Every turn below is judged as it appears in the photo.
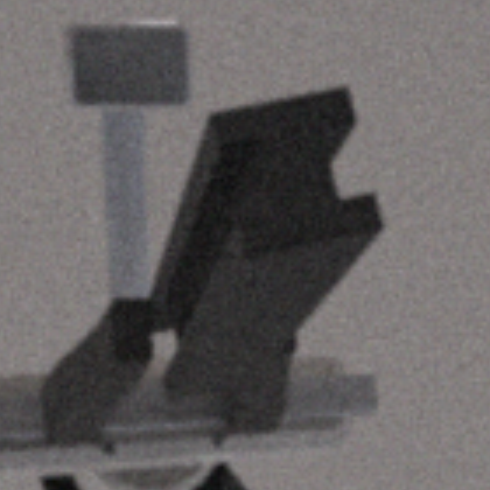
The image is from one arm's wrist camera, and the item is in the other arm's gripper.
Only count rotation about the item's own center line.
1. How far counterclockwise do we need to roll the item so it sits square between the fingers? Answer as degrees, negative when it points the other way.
-9.8
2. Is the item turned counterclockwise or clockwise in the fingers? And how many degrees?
9.8° counterclockwise
